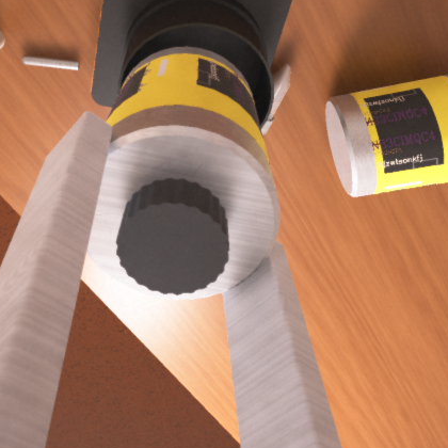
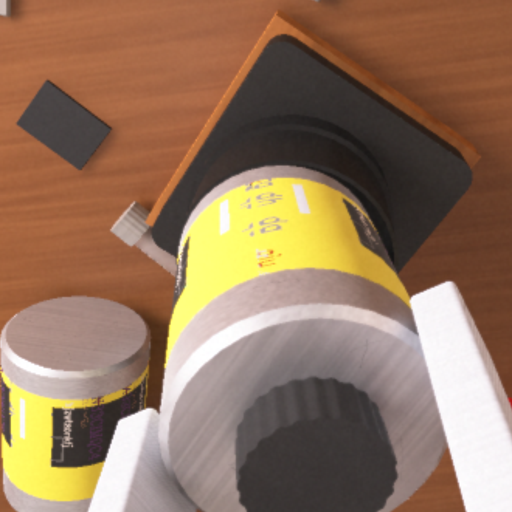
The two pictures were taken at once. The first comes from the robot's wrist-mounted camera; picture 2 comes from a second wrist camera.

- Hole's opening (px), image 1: (195, 97)
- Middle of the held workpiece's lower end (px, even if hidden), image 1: (185, 110)
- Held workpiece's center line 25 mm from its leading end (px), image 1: (183, 135)
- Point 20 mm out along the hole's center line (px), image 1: (196, 119)
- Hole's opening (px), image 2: (287, 265)
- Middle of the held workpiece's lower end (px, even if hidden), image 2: (278, 256)
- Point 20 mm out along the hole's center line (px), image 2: (284, 296)
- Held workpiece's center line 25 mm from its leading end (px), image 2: (285, 296)
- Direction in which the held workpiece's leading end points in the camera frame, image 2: [-0.11, -0.42, 0.90]
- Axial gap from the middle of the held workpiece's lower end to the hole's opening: 5 mm
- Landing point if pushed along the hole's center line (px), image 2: (279, 249)
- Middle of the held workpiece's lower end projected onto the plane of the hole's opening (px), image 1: (185, 105)
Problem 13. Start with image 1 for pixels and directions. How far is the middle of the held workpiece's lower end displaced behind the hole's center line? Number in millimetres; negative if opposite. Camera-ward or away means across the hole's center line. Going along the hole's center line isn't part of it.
4
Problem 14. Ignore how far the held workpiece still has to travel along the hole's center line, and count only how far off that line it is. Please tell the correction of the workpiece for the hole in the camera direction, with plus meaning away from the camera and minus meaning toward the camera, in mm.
-4 mm
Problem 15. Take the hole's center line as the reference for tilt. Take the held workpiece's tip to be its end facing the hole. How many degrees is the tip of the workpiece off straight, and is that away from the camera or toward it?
7°, away from the camera
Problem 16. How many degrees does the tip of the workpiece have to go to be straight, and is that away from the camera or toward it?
7°, toward the camera
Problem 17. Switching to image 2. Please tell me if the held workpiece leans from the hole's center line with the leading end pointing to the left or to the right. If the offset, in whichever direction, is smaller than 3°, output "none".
Left
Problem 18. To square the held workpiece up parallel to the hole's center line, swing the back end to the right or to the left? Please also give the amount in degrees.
7° left
